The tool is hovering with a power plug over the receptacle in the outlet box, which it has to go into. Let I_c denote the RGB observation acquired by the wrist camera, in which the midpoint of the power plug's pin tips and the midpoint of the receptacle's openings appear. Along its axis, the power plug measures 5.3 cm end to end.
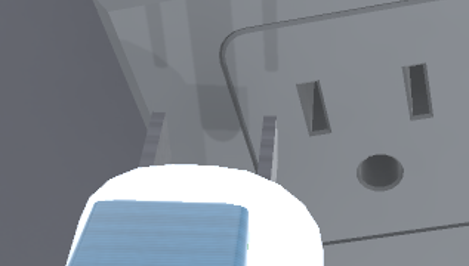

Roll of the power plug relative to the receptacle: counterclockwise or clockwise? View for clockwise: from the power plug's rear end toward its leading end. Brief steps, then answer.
Across its leading end, its midline runs from (161, 168) to (278, 171)
Matched to the receptacle, that would run from (164, 178) to (276, 161)
So it's rolled about 13° clockwise
Answer: Clockwise
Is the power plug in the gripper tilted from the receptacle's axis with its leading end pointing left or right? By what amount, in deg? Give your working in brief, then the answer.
Leading end at (219, 170)
10 mm back along its center line: (211, 224)
If it were straight, that would be at (211, 224)
The difference has a component of 0.0 px left
At about 8.82 px/mm, that's 0.0 / 8.82 = 0.0 mm
Its rear end leans asin(0.0 / 10) = 0° that way
Answer: 0°
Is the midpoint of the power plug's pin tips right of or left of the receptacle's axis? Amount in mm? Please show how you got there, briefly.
Leading end at (219, 170), receptacle at (372, 135)
Gap along the axis ≈ 5.4 mm
Pushed straight in, it lands at (223, 143)
Its miss has a component of 147.9 px left
Scale that way ≈ 8.01 px/mm
Offset = 147.9 / 8.01 = 18.5 mm
Answer: Left, 18.5 mm
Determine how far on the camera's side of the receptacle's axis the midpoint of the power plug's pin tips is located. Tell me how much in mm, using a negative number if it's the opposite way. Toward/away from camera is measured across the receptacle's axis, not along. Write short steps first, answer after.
Leading end at (219, 170), receptacle at (372, 135)
Gap along the axis ≈ 5.4 mm
Pushed straight in, it lands at (223, 143)
Its miss has a component of 19.6 px away from the camera
Scale that way ≈ 6.61 px/mm
Offset = 19.6 / 6.61 = 3.0 mm
Answer: -3.0
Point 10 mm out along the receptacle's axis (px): (373, 186)
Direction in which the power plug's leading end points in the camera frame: [0.00, -0.75, 0.66]
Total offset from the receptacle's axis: 18.7 mm
